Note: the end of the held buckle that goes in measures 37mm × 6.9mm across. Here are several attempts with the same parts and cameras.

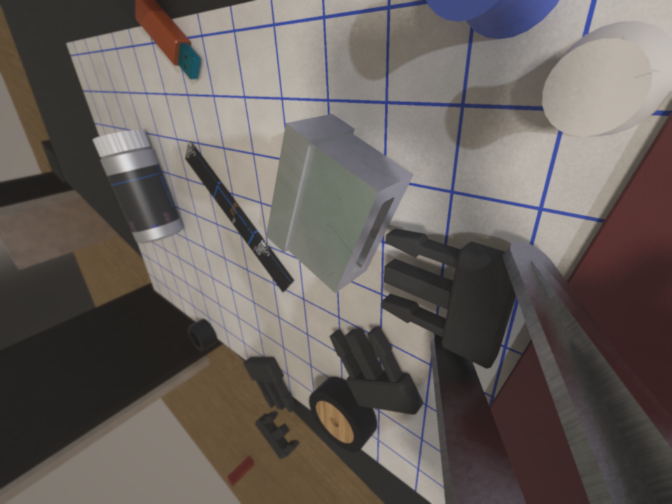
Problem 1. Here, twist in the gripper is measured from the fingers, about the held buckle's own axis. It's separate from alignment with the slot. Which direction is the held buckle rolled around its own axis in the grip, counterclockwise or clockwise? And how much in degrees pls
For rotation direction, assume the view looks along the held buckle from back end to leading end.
0.1° clockwise
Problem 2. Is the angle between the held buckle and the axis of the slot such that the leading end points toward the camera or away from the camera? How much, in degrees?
14.0° away
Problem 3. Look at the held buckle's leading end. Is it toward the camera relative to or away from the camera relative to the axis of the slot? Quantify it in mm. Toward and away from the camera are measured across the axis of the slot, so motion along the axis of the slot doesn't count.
3.9 mm away
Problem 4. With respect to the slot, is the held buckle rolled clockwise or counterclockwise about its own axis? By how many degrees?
0.0°
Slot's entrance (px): (371, 238)
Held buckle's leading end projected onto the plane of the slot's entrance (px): (365, 250)

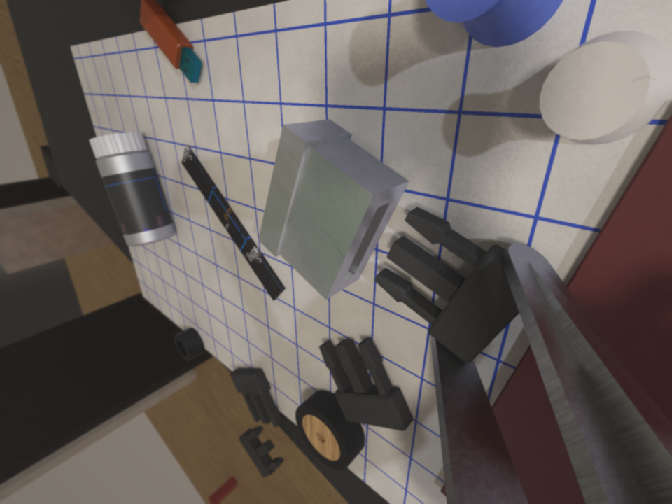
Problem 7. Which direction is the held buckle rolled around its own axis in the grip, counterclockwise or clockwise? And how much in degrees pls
2.4° clockwise
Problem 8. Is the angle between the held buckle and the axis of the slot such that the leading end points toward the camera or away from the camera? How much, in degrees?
2.0° toward
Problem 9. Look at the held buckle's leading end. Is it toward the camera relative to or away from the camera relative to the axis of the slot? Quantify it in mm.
1.8 mm toward
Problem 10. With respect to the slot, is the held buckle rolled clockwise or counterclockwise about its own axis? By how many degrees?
0.9° counterclockwise
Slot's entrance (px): (364, 244)
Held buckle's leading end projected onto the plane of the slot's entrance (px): (374, 230)

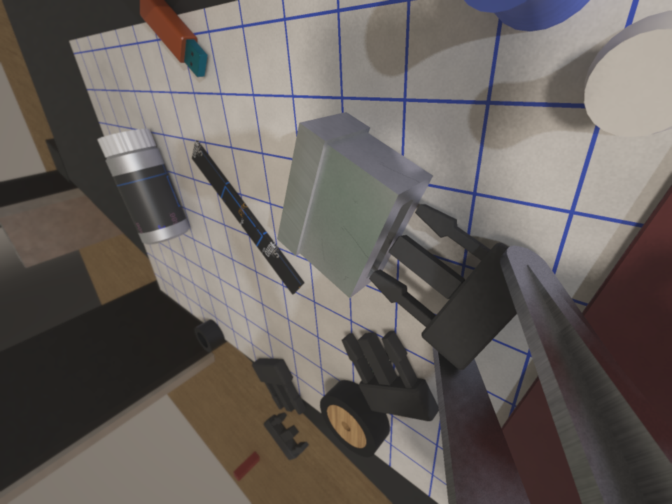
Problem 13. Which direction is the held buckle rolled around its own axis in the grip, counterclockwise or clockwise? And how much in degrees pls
22.6° clockwise
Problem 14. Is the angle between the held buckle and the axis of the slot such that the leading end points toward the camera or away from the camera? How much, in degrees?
0.0°
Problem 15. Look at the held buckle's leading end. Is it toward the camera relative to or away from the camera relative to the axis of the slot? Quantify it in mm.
1.4 mm toward
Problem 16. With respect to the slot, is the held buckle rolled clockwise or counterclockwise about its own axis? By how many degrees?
23.5° clockwise
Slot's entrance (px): (387, 242)
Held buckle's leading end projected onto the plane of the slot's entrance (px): (390, 237)

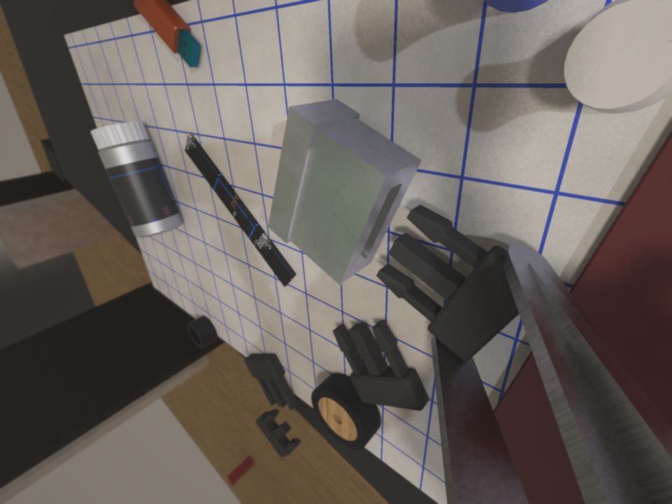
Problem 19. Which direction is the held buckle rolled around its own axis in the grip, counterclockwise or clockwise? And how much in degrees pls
0.0°
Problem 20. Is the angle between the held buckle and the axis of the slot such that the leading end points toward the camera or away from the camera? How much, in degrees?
0.0°
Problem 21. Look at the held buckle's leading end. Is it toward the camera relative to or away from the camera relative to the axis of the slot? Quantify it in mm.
0.0 mm
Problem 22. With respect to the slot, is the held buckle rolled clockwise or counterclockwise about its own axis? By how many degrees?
0.0°
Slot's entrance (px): (377, 227)
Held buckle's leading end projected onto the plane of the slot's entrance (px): (377, 227)

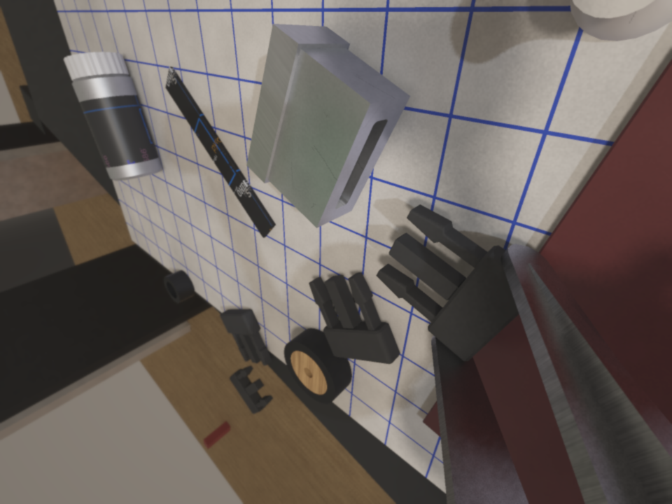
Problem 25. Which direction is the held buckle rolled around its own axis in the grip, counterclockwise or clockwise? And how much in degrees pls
0.0°
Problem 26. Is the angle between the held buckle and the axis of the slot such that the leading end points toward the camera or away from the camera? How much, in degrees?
3.1° away
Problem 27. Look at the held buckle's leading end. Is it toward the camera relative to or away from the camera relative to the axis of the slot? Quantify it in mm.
8.4 mm away
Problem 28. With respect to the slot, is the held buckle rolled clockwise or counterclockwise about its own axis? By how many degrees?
0.0°
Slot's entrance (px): (359, 168)
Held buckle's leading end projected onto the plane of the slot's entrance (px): (346, 196)

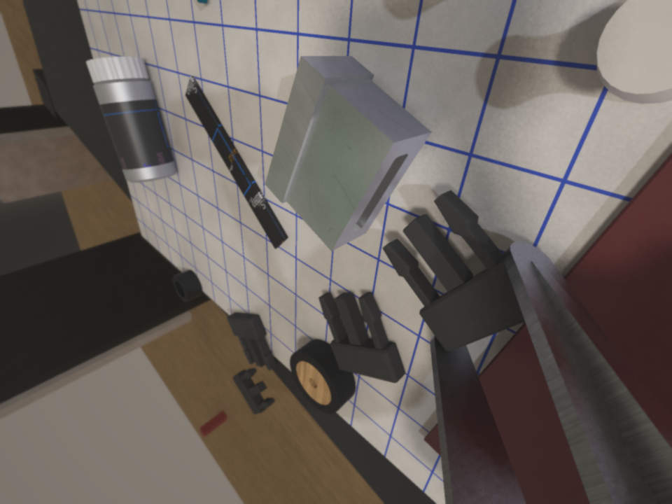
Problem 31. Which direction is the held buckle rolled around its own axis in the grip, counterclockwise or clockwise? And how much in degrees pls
0.7° clockwise
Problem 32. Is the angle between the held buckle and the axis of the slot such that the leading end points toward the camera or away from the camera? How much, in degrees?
2.9° toward
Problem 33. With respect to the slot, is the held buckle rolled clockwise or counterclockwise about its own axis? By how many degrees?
0.0°
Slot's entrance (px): (376, 197)
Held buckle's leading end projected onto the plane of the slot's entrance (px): (382, 191)
